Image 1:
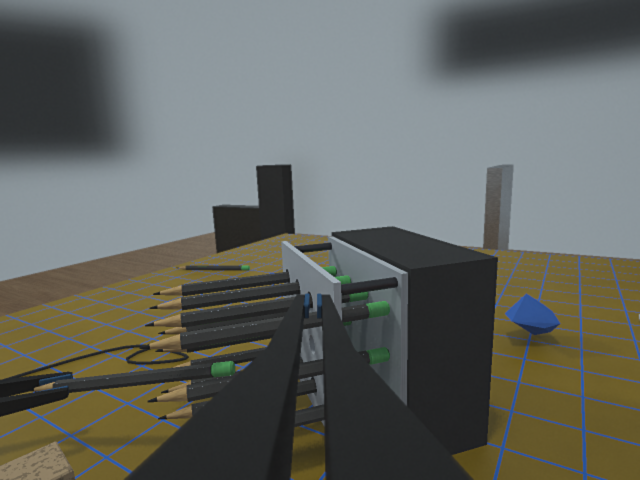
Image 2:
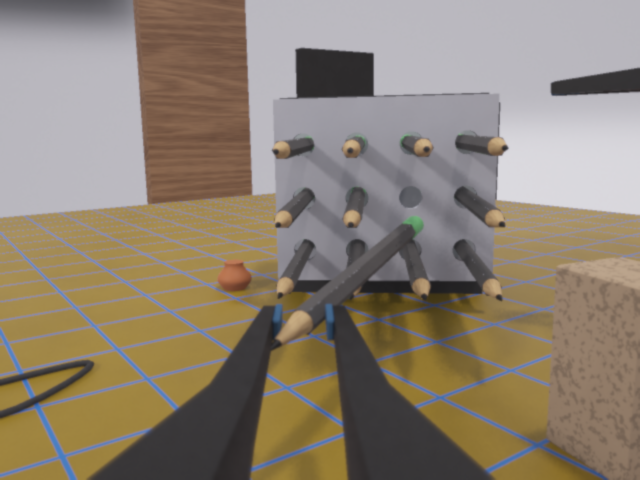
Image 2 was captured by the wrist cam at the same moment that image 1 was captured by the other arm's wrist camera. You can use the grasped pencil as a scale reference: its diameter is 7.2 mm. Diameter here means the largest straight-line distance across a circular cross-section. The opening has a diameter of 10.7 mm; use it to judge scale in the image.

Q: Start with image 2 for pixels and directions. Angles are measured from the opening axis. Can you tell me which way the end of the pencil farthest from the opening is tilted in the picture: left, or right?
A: Left

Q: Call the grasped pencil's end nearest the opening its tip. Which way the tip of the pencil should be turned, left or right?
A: It should be turned to the left.

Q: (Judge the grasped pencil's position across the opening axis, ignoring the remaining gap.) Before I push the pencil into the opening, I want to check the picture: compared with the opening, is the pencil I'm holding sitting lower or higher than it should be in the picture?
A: lower

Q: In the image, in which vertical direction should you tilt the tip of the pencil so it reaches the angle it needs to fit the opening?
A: Down

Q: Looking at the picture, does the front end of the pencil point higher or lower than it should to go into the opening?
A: higher
